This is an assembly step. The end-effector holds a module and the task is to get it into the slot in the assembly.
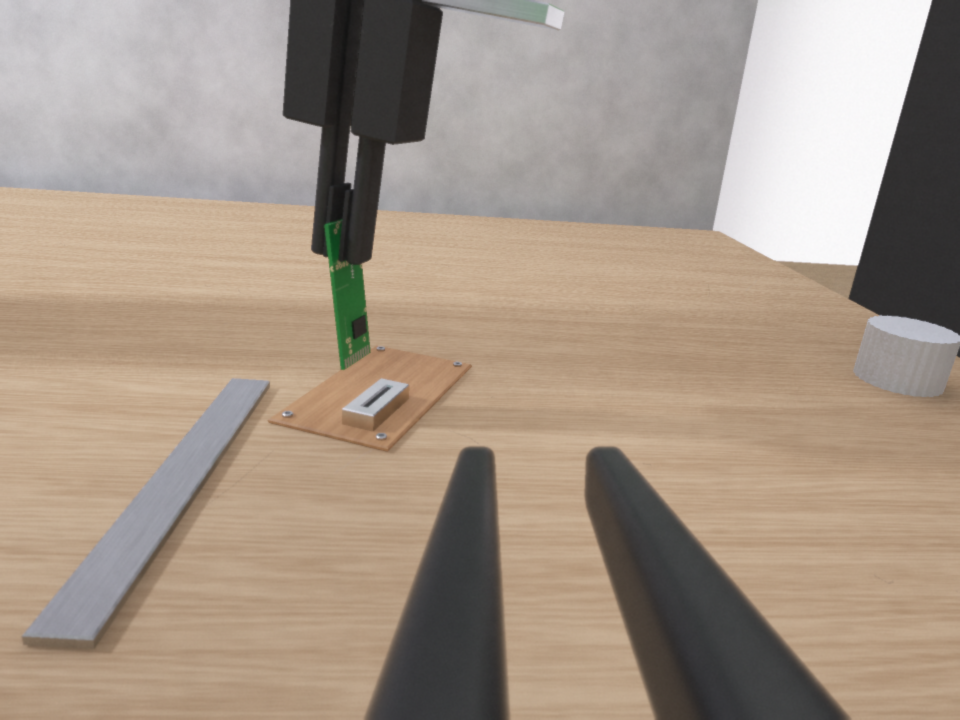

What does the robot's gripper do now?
Tilt the module's upper end 6 degrees right and 3 degrees to the near side, pivoting on its lower end. Shift the module 0.9 cm right and 0.3 cm to the near side. Then guide it straight in.
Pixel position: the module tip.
[356, 361]
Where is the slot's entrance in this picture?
[377, 395]
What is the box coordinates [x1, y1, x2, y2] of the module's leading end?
[340, 352, 370, 370]
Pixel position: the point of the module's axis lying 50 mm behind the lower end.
[343, 236]
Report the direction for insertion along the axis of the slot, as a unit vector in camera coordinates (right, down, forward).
[-0.08, 0.93, 0.37]
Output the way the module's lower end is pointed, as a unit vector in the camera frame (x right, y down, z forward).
[0.04, 0.94, 0.33]
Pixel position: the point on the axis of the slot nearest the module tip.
[378, 364]
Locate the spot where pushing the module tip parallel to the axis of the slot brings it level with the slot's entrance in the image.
[355, 392]
